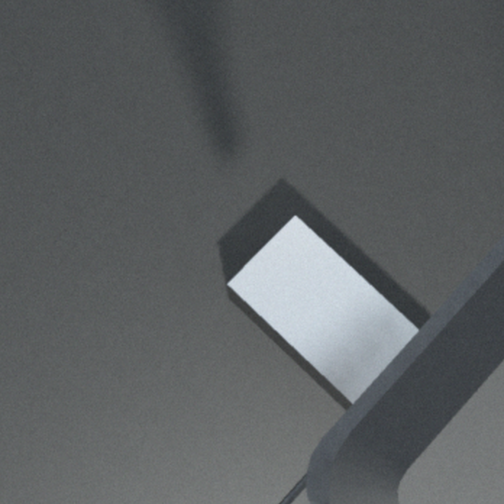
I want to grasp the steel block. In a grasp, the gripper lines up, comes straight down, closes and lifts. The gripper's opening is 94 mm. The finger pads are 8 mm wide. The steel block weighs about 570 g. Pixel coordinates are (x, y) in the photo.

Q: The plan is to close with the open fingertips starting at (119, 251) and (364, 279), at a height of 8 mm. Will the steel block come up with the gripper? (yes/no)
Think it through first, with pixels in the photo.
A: Way in: clear.
The fingers overlap it by 20 mm from their tips.
They meet a corner or a slope.
That's too steep for friction to hold.
Answer: no
